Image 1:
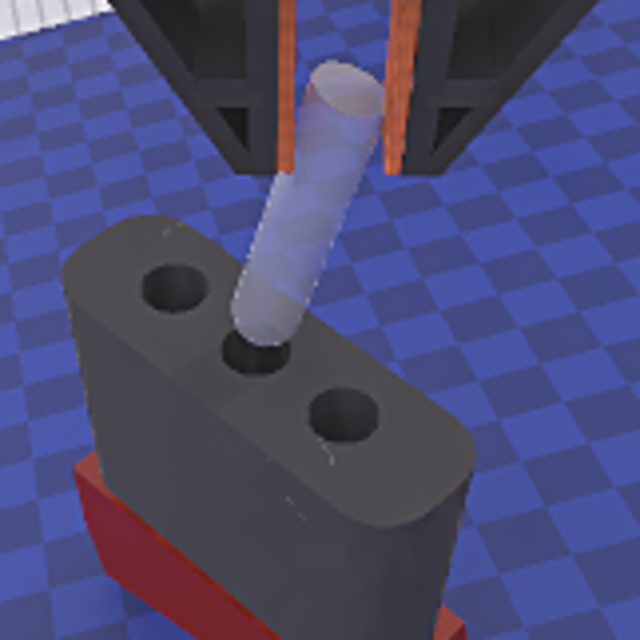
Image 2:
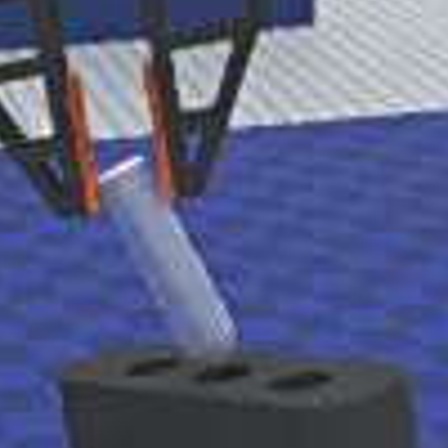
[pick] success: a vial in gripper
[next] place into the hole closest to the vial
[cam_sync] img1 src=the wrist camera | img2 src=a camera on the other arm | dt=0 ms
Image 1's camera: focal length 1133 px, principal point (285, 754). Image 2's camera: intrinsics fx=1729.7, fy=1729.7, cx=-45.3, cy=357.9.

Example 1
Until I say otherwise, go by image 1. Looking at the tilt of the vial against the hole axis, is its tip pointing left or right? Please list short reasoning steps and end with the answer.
Tip at (257, 335)
30 mm back along its center line: (336, 131)
If it were straight, that would be at (253, 122)
The difference has a component of 82.5 px right
At about 9.11 px/mm, that's 82.5 / 9.11 = 9.1 mm
Its rear end leans asin(9.1 / 30) = 18° that way, so its tip points left
So: left

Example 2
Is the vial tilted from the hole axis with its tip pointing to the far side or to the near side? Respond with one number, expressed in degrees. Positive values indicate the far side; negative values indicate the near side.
-1
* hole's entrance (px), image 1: (256, 349)
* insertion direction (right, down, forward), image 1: [-0.01, 0.44, 0.90]
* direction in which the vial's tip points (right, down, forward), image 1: [-0.31, 0.44, 0.84]
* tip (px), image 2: (219, 359)
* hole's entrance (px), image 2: (222, 374)
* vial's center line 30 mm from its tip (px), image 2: (132, 196)
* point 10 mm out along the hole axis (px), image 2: (212, 314)
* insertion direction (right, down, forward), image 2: [0.19, 0.95, 0.23]
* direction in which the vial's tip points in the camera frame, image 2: [0.48, 0.85, 0.19]
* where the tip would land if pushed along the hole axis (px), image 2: (221, 374)
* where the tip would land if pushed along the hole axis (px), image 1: (257, 349)
